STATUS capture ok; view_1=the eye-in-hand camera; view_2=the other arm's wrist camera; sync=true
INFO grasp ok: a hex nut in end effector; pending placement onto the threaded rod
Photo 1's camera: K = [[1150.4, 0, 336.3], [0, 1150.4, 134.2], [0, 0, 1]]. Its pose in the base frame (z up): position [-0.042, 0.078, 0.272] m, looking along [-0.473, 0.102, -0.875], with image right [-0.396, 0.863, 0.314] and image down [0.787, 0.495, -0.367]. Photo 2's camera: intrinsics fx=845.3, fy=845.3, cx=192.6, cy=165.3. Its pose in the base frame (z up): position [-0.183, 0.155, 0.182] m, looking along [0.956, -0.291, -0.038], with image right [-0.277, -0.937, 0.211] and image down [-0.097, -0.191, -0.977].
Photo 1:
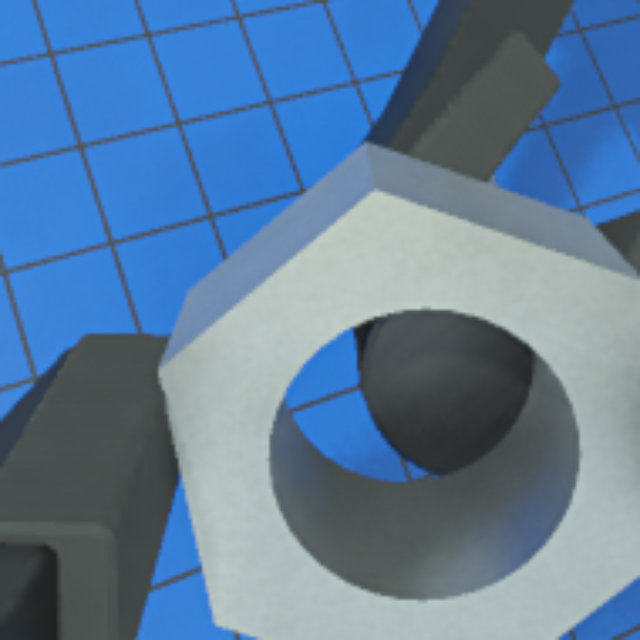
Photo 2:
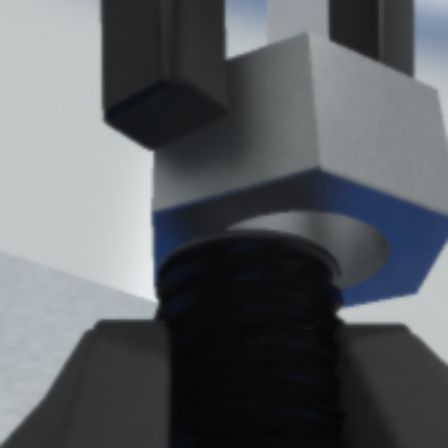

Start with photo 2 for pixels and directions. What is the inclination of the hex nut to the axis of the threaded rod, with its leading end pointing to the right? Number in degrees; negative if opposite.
0
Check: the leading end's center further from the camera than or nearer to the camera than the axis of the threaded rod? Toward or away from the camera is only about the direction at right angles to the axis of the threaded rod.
Further
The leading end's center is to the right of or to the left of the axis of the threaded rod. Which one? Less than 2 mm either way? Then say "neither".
Right
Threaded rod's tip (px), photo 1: (476, 377)
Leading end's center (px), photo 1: (406, 362)
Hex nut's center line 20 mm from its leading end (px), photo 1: (424, 455)
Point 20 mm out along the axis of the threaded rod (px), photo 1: (509, 468)
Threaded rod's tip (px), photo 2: (246, 268)
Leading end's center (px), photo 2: (295, 257)
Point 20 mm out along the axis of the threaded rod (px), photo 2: (242, 139)
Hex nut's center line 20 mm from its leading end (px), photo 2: (287, 135)
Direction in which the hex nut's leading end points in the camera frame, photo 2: [-0.01, 0.84, -0.54]
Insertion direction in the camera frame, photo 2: [-0.01, 0.84, -0.54]
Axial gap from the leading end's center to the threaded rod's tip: 4 mm
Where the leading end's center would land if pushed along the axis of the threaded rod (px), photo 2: (297, 281)
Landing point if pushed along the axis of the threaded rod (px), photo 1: (404, 349)
